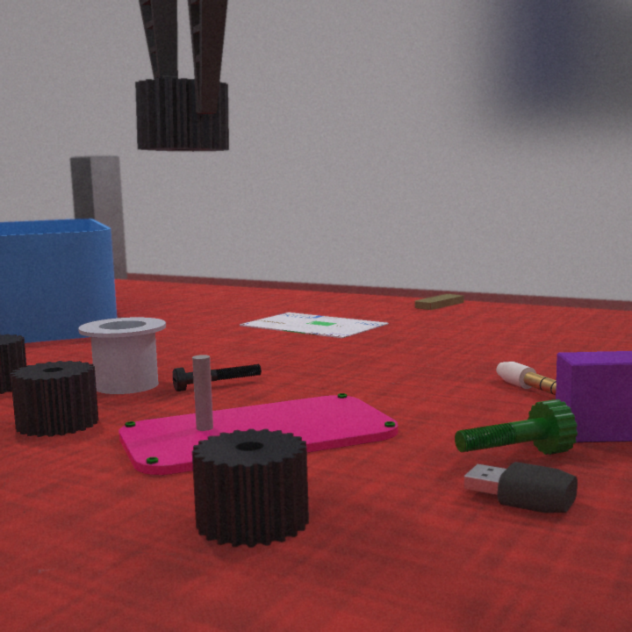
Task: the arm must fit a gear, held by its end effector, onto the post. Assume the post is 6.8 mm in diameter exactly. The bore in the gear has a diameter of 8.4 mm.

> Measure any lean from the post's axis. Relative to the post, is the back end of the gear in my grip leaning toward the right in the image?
Yes

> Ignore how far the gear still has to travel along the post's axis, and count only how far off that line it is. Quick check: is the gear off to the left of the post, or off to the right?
It's off to the left.

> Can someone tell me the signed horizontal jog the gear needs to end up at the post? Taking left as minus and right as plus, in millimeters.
+2.6 mm
